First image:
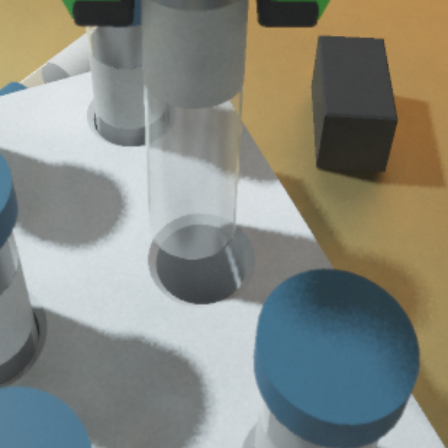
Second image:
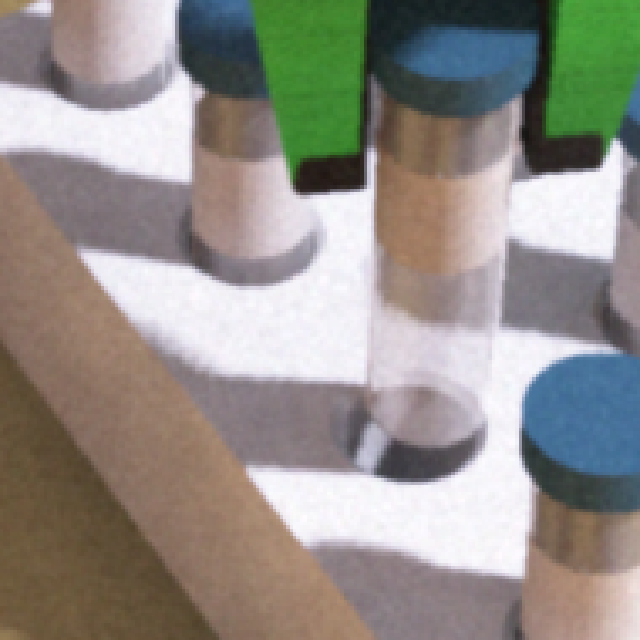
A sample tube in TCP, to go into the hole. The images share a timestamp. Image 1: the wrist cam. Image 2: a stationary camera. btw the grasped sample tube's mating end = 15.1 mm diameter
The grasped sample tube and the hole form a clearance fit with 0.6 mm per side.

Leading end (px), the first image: (192, 227)
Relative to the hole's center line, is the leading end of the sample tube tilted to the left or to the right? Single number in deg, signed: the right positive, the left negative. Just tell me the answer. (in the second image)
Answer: -1
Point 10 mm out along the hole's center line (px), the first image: (202, 224)
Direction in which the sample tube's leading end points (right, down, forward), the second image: [0.05, 0.67, 0.74]
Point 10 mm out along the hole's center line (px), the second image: (411, 368)
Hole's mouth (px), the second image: (409, 425)
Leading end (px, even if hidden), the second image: (427, 400)
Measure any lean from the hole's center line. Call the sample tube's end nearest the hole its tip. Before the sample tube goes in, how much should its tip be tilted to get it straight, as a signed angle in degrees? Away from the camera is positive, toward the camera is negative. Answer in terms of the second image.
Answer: -6°
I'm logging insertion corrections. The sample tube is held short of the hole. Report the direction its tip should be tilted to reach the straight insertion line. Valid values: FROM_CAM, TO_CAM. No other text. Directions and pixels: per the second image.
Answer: TO_CAM
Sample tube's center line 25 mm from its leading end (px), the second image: (436, 268)
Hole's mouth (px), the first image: (201, 258)
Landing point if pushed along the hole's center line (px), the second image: (426, 436)
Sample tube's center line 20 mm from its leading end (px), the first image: (193, 142)
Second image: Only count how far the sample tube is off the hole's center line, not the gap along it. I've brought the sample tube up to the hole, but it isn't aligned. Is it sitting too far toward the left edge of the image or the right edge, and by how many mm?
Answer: The right edge, 2.0 mm
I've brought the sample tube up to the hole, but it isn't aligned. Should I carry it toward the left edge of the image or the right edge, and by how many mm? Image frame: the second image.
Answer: The left edge, 2.0 mm
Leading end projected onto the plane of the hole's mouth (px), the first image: (191, 248)
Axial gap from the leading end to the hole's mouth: 6.3 mm
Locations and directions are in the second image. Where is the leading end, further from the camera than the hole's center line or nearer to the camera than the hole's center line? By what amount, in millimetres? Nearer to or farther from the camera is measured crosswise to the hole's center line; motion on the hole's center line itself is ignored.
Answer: Nearer, 1.6 mm
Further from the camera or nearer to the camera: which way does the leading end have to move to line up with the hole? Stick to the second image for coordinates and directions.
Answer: Further
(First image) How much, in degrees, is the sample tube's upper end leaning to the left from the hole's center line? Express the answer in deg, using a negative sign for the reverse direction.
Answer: 0
